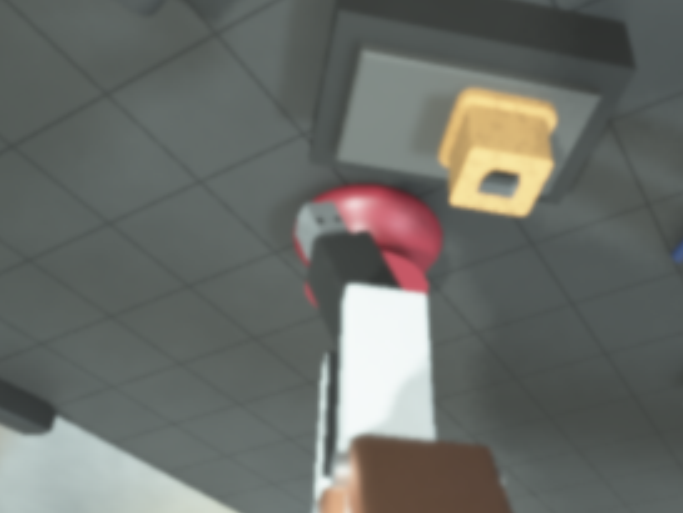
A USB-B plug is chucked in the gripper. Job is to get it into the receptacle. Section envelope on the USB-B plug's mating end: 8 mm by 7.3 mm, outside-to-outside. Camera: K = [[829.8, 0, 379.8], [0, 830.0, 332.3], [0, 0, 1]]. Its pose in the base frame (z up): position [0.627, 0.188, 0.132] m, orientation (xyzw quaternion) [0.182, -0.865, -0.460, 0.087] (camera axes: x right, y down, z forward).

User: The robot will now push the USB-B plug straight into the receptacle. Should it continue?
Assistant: No. Tilt the USB-B plug's rear end 22.4° to the left and 6.9° further from the camera, pivoting on its leading end. Shift the USB-B plug 36.6 mm to the right and 5.6 mm further from the camera. Then push it straight in.
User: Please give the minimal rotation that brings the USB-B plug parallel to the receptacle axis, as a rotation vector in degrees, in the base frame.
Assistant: [-16, 17, 0]
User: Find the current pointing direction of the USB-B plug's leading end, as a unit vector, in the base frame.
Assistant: [0.30, 0.26, -0.92]
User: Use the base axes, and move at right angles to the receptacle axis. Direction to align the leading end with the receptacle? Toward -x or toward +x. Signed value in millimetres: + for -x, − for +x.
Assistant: 35.4
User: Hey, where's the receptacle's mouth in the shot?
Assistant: (500, 183)
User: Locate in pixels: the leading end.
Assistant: (316, 216)
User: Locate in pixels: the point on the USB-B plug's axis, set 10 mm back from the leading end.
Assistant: (333, 249)
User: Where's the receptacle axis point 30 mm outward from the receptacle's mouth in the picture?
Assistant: (510, 300)
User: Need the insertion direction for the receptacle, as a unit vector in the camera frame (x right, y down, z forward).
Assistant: [0.02, -0.83, 0.56]
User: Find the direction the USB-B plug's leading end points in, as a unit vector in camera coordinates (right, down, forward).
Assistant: [-0.36, -0.69, 0.62]
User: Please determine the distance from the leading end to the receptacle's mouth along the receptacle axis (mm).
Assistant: 13.7
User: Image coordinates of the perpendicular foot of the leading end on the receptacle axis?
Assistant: (504, 234)
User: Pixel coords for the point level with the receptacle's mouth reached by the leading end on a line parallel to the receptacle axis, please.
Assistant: (320, 166)
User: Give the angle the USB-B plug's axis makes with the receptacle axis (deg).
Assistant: 23.4
